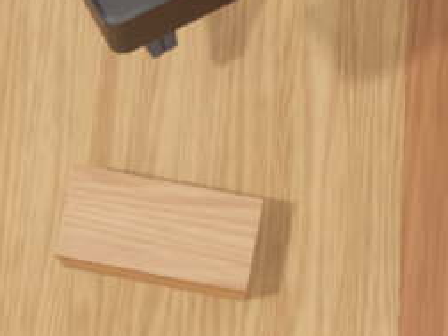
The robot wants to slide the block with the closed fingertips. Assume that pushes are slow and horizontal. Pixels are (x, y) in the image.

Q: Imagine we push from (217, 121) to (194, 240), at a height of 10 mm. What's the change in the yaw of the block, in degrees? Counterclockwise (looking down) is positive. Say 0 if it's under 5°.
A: -24
